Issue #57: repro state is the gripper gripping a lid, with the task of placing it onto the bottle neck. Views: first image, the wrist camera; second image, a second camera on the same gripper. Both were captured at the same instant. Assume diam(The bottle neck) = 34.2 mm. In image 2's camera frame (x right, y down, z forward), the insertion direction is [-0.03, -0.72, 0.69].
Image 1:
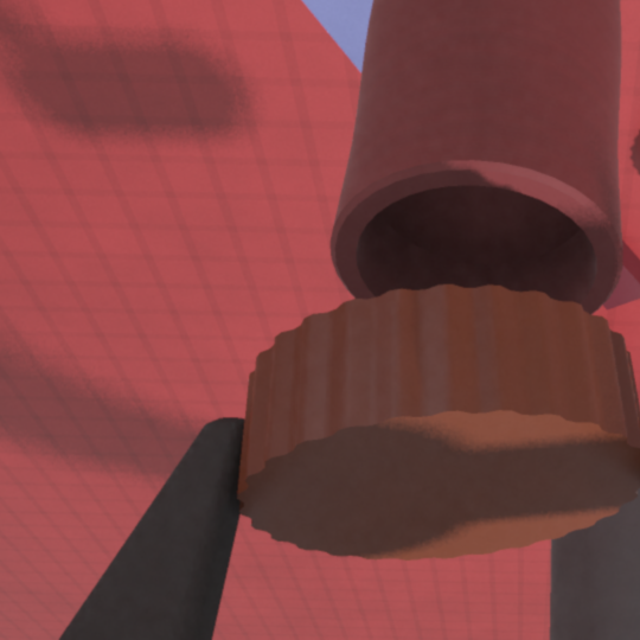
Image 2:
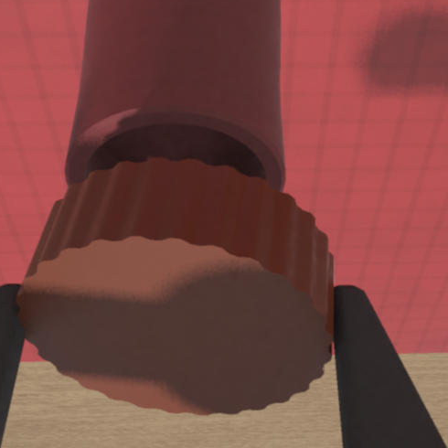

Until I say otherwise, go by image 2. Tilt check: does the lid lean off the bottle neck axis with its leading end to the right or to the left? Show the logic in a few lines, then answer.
Leading end at x=189, y=260
10 mm back along its center line: x=176, y=323
If it were straight, that would be at x=186, y=327
The difference has a component of 10.0 px to the left
At about 7.75 px/mm, that's 10.0 / 7.75 = 1.3 mm
Its rear end leans asin(1.3 / 10) = 7° that way, so its leading end points to the right
Final answer: Right
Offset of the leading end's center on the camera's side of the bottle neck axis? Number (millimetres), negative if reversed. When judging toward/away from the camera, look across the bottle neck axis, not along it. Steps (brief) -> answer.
Image 2: leading end at x=189, y=260, bottle neck at x=176, y=183
Image 1: leading end at x=445, y=384, bottle neck at x=476, y=267
Let g be the gap along the axis, d the offset away from image 2's camera, and s the offset to the right in image 2
s ≈ 2.4 mm
In image 2 it looks 10.5 mm out along the axis: 0.8 g + 0.61 d - 0.01 s = 10.5
In image 1 it looks 12.7 mm out along the axis: 0.79 g - 0.62 d = 12.7
Solving: g = 14.6 mm, d = -1.9 mm
Final answer: 1.9
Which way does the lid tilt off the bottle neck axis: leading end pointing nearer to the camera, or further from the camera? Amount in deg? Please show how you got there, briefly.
Leading end at x=189, y=260
10 mm back along its center line: x=176, y=323
If it were straight, that would be at x=186, y=327
The difference has a component of 3.2 px nearer to the camera
At about 3.62 px/mm, that's 3.2 / 3.62 = 0.9 mm
Its rear end leans asin(0.9 / 10) = 5° that way, so its leading end points further from the camera
Final answer: Further, 5°
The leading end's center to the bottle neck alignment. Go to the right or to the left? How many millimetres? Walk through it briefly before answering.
Leading end at x=189, y=260, bottle neck at x=176, y=183
Gap along the axis ≈ 14.6 mm
Pushed straight on, it lands at x=192, y=177
Its miss has a component of 15.5 px to the right
Scale that way ≈ 6.51 px/mm
Offset = 15.5 / 6.51 = 2.4 mm
Final answer: Left, 2.4 mm
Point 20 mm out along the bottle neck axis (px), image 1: x=464, y=422
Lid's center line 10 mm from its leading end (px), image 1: x=448, y=475
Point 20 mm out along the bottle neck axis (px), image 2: x=169, y=301
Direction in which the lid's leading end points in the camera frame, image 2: [0.09, -0.65, 0.76]
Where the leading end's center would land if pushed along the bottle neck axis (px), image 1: x=456, y=275
